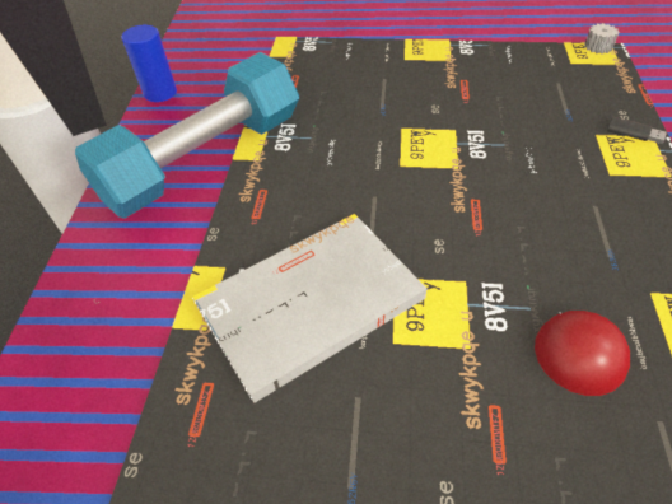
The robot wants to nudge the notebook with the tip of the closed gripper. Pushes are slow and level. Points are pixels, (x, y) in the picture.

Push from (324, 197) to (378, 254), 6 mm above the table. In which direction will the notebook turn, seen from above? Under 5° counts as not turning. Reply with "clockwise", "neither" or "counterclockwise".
clockwise
